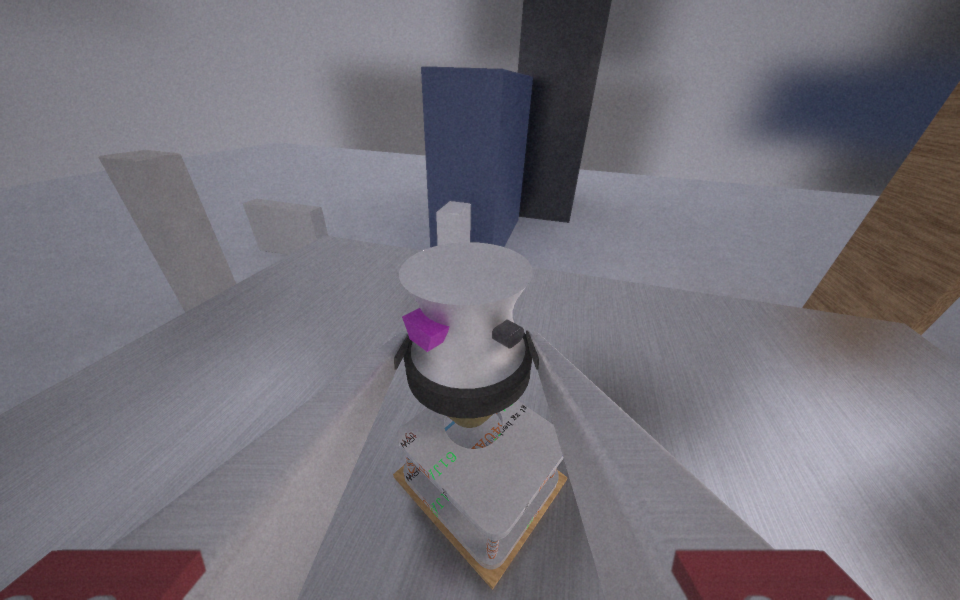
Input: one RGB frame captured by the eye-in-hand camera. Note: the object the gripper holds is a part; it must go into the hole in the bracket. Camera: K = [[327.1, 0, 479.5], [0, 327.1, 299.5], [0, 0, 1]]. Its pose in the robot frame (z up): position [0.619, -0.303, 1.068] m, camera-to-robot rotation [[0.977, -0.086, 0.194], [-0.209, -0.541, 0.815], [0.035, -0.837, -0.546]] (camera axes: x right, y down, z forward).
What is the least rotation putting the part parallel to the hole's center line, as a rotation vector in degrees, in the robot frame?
[1, 2, 0]

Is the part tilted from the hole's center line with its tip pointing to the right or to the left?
Right

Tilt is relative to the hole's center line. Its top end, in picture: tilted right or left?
left

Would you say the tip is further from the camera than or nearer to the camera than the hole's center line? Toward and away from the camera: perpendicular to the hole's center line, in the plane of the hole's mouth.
Nearer

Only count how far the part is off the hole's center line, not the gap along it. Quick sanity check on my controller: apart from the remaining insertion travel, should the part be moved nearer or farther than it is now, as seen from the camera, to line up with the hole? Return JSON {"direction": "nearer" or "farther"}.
{"direction": "farther"}

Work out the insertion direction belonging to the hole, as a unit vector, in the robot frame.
[0.00, 0.00, -1.00]

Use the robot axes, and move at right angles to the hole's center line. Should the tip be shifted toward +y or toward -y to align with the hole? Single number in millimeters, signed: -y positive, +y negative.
-0.9

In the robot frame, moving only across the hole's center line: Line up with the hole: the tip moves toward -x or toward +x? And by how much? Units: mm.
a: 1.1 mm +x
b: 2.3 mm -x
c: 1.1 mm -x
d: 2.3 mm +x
d

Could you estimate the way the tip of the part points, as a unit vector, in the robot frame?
[0.03, -0.01, -1.00]

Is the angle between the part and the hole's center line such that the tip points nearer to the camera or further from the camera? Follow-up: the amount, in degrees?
0°
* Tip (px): (470, 410)
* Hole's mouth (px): (473, 421)
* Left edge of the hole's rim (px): (444, 420)
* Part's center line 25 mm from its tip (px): (469, 374)
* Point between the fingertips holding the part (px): (469, 334)
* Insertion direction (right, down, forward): [-0.04, 0.84, 0.55]
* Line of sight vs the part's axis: 38°
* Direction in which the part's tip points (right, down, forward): [0.00, 0.84, 0.54]
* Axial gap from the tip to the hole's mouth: 9.9 mm
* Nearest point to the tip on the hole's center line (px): (474, 408)
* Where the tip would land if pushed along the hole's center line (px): (469, 423)
